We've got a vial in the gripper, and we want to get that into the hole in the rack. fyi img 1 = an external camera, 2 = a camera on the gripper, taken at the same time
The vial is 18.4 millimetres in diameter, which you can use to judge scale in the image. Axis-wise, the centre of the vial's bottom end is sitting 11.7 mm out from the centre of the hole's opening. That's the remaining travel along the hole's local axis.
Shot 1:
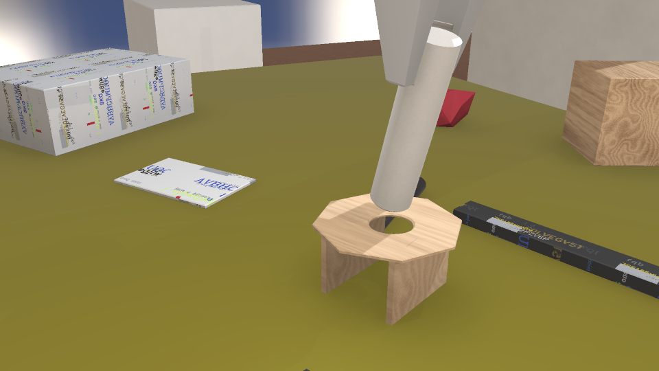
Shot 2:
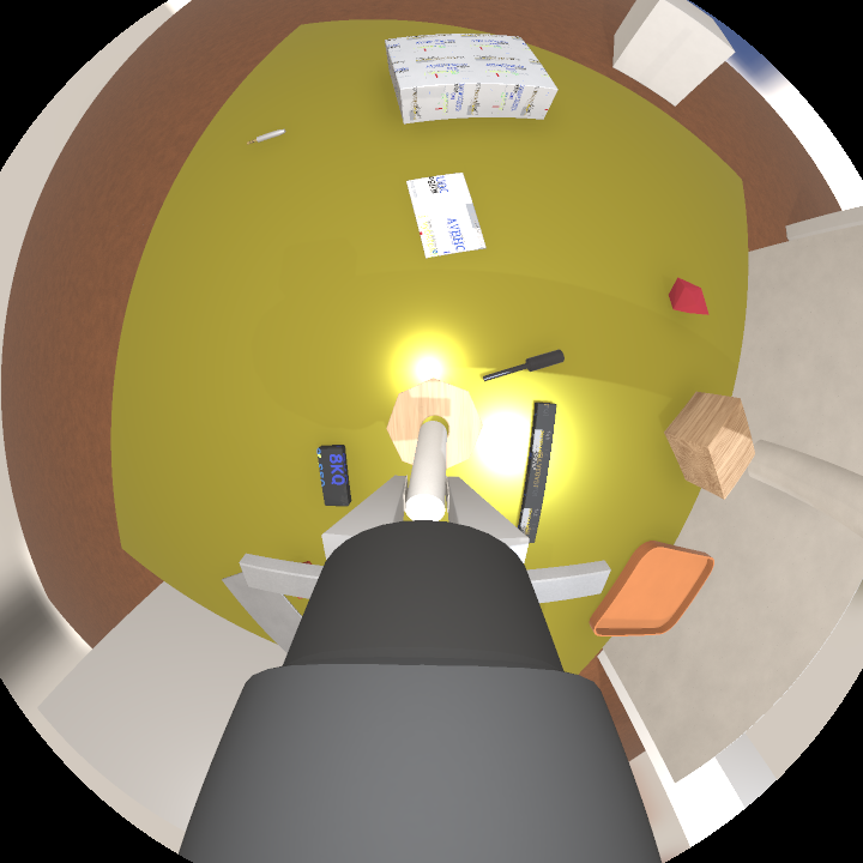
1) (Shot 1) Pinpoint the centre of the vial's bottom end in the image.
(390, 200)
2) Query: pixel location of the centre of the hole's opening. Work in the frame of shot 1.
(391, 223)
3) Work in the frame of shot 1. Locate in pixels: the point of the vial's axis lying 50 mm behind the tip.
(419, 99)
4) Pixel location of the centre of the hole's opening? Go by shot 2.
(434, 429)
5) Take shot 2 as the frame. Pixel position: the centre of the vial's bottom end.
(433, 432)
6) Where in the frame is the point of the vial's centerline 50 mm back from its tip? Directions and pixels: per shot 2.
(428, 476)
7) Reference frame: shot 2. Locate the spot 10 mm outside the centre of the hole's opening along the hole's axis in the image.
(435, 432)
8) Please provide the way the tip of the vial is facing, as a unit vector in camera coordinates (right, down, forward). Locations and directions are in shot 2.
[0.06, -0.44, 0.90]
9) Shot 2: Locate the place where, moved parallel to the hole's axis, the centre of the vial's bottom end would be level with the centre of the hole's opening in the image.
(432, 429)
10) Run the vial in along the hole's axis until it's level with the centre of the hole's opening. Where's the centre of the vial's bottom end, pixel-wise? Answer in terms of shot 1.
(388, 223)
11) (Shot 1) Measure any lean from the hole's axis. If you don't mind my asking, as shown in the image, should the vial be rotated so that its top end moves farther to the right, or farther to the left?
Its top end should move 11° farther to the left.
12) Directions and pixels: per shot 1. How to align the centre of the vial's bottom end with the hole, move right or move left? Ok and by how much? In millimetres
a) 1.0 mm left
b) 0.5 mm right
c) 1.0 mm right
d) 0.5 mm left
c
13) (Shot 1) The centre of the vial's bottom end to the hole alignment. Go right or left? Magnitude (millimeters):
right, 1.0 mm
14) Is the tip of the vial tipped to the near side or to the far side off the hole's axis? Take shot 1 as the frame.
far side
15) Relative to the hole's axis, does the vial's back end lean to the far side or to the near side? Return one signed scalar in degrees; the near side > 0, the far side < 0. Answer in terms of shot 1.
12
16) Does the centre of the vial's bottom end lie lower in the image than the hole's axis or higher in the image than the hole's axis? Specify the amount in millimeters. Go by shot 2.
higher, 0.2 mm
